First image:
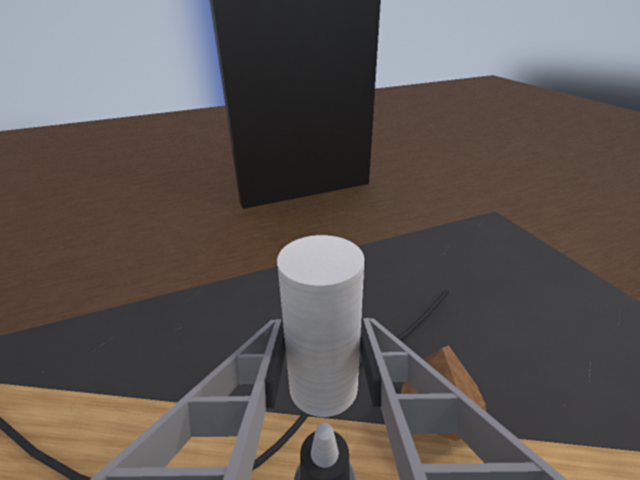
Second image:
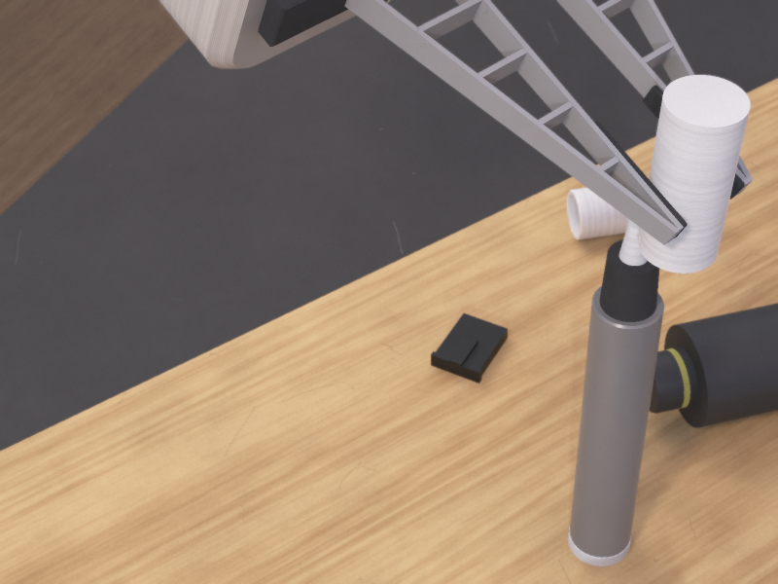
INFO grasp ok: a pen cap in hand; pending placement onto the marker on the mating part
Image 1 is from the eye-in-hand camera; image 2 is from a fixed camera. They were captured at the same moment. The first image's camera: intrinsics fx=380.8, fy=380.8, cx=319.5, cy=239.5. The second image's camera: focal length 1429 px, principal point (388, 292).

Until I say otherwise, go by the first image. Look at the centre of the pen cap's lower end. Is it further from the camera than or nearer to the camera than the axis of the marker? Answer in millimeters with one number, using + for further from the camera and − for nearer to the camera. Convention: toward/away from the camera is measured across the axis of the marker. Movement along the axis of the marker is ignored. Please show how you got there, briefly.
The first image: leading end at (323, 386), marker at (324, 431)
The second image: leading end at (677, 246), marker at (637, 223)
Let g be the gap along the axis, d the offset away from the first image's camera, and s the offset to the right in the first image
s ≈ -0.1 mm
In the first image it looks 11.7 mm out along the axis: 0.49 g + 0.87 d = 11.7
In the second image it looks -4.7 mm out along the axis: 0.76 g - 0.39 d - 0.52 s = -4.7
Solving: g = 0.5 mm, d = 13.2 mm
=> 13.2
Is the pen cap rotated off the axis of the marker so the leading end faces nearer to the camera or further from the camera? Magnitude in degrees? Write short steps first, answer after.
If it were straight, the pen cap would be seen about 35° from end-on
It's seen about 37° from end-on
Its upper end leans 37 - 35 = 2° further from the camera, so its leading end points nearer to the camera
=> 2 degrees nearer
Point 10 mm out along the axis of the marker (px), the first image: (324, 409)
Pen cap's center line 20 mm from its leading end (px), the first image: (322, 337)
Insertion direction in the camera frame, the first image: [0.01, 0.83, 0.56]
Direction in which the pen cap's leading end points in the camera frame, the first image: [0.02, 0.85, 0.53]
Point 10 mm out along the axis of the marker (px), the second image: (641, 193)
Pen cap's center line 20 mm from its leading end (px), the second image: (689, 185)
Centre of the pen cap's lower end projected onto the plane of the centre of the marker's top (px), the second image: (677, 248)
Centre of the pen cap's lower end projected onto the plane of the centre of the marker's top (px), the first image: (323, 387)
